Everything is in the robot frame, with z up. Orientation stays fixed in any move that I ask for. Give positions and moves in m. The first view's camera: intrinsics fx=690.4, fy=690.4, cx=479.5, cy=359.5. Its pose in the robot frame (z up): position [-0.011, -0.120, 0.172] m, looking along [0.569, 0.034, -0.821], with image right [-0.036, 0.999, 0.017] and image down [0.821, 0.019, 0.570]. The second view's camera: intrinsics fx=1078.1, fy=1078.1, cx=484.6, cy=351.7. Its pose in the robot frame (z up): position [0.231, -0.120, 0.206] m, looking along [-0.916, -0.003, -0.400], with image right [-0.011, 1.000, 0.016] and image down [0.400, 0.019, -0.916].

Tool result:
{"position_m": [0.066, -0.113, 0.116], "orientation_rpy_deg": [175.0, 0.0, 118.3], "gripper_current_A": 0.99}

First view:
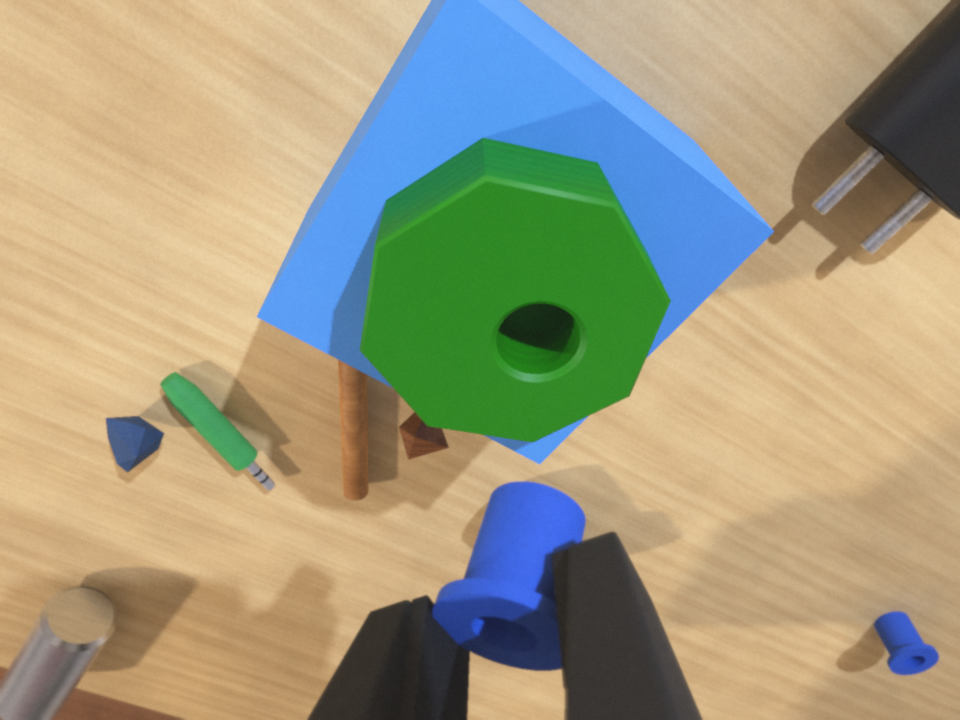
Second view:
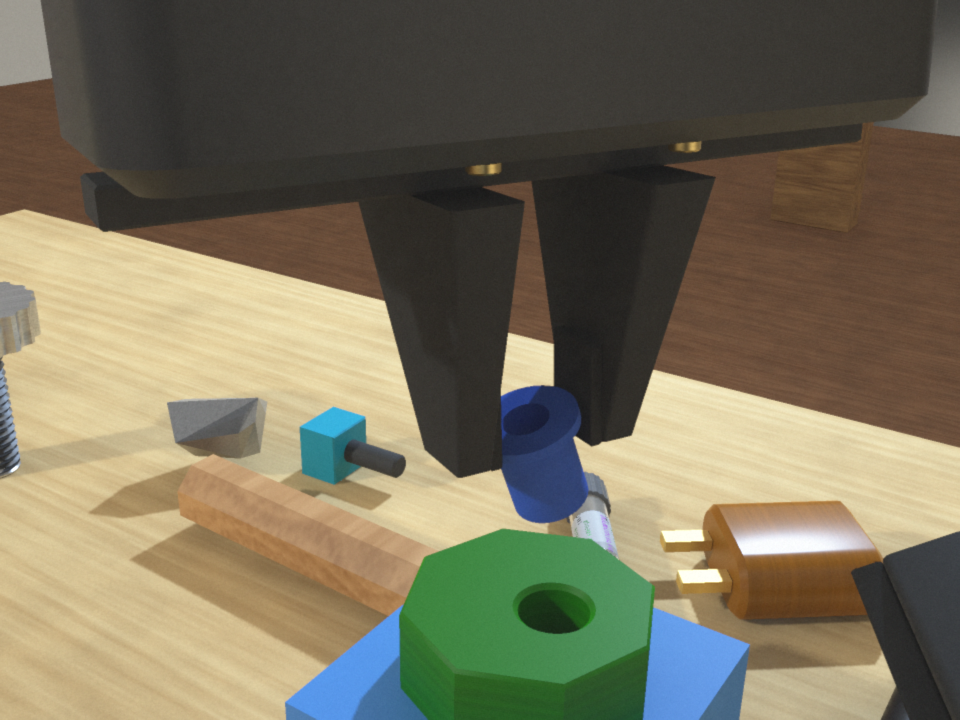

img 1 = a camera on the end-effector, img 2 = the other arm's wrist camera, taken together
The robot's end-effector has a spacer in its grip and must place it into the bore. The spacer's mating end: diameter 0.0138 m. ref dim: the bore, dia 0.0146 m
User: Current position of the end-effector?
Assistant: [0.066, -0.113, 0.116]
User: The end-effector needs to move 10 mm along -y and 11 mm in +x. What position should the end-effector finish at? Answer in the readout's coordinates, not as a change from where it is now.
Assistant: [0.077, -0.123, 0.116]
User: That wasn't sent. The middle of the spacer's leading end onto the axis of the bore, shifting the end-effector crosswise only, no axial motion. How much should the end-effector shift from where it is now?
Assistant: [-0.008, 0.002, 0.000]
